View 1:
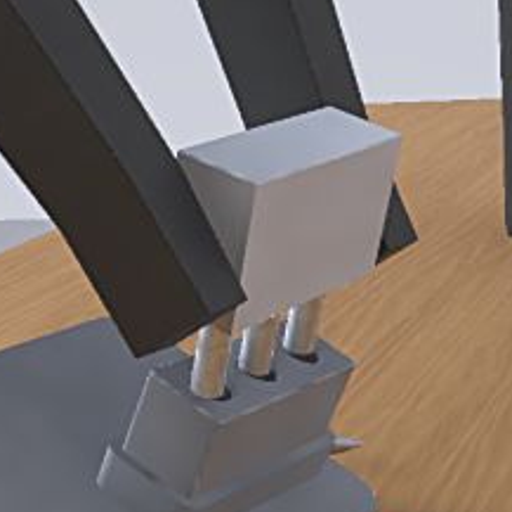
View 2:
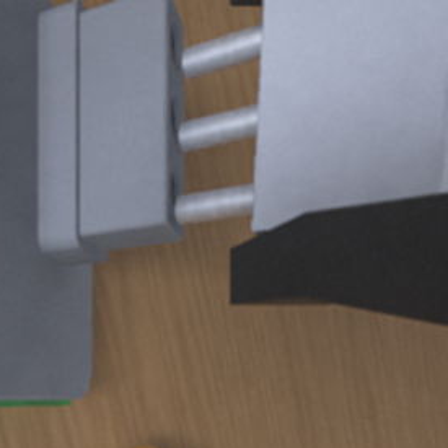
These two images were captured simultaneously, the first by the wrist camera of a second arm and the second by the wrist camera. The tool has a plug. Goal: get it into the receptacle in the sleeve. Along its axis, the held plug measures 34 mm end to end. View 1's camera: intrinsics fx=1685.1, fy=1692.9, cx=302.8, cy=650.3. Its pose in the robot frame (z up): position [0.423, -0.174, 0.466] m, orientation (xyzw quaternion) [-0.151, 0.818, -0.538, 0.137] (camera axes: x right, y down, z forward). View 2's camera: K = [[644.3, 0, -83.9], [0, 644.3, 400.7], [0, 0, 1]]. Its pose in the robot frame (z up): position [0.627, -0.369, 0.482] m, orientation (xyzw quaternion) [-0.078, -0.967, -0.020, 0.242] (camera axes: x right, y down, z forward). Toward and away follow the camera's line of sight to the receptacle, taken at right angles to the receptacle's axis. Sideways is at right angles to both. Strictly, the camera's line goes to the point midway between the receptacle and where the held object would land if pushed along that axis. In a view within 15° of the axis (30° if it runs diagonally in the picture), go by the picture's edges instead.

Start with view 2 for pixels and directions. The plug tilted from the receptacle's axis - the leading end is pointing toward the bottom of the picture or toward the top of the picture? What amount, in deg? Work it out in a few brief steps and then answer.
Leading end at (184, 137)
30 mm back along its center line: (410, 84)
If it were straight, that would be at (411, 89)
The difference has a component of 5.5 px toward the top of the picture
At about 7.88 px/mm, that's 5.5 / 7.88 = 0.7 mm
Its back end leans asin(0.7 / 30) = 1° that way, so its leading end points toward the bottom of the picture
=> down, 1 degree

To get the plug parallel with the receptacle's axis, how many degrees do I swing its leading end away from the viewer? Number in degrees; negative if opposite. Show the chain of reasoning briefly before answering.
If it were straight, the plug would be seen about 80° from end-on
It's seen about 70° from end-on
Its back end leans 80 - 70 = 10° toward the viewer, so its leading end points away from the viewer
=> -10

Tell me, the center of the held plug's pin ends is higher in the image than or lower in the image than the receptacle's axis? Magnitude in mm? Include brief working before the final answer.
Leading end at (184, 137), receptacle at (175, 118)
Gap along the axis ≈ 1.1 mm
Pushed straight in, it lands at (177, 138)
Its miss has a component of 20.4 px toward the bottom of the picture
Scale that way ≈ 6.39 px/mm
Offset = 20.4 / 6.39 = 3.2 mm
=> lower, 3.2 mm
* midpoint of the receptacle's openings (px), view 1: (258, 366)
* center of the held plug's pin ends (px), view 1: (254, 368)
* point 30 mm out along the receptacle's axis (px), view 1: (329, 188)
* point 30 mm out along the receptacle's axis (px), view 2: (402, 67)
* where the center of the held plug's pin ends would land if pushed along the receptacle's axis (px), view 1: (251, 374)

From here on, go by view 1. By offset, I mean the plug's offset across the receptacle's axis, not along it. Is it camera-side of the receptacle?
Yes.

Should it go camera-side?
No.
